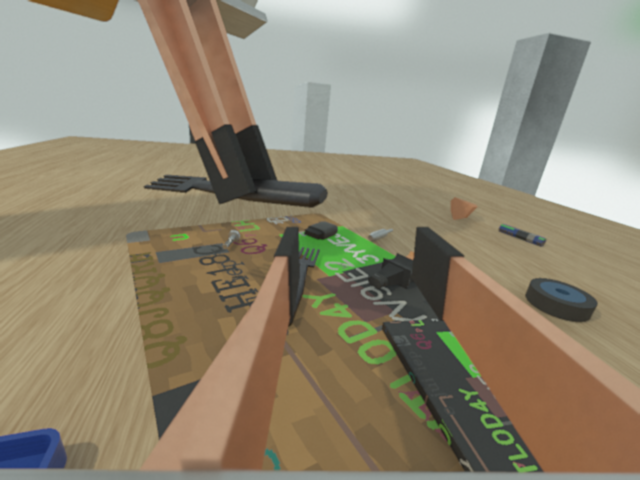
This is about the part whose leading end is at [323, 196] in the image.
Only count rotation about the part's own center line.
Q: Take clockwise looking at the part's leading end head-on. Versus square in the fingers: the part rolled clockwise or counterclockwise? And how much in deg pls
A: 16 degrees counterclockwise
